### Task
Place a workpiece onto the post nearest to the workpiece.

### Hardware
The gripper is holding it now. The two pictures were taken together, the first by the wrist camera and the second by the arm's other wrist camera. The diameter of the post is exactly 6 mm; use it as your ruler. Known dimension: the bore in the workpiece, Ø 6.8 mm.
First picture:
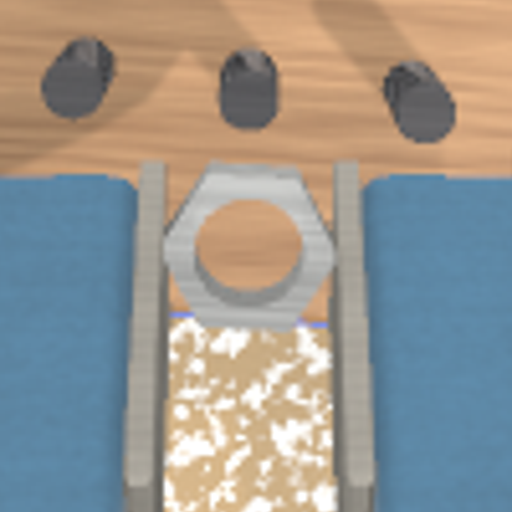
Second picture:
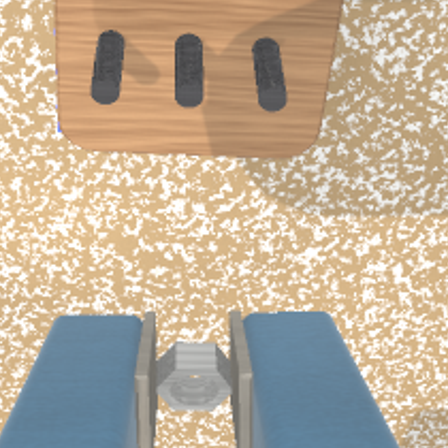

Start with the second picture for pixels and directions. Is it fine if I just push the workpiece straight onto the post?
Yes. It's lined up and straight, so slide it straight on.
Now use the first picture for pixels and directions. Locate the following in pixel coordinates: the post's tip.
[249, 101]
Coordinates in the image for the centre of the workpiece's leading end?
[248, 237]
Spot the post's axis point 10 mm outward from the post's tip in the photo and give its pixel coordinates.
[249, 115]
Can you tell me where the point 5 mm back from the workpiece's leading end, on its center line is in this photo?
[248, 253]
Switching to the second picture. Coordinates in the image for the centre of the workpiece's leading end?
[193, 362]
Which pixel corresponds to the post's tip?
[189, 96]
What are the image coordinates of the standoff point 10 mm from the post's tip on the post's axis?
[189, 126]
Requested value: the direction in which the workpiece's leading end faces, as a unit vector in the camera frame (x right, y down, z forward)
[-0.03, -0.66, 0.75]
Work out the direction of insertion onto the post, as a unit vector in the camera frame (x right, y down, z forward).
[-0.03, -0.66, 0.75]
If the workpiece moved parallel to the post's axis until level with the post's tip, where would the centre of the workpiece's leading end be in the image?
[189, 96]
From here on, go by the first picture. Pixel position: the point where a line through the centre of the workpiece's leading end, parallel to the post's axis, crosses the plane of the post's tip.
[249, 102]
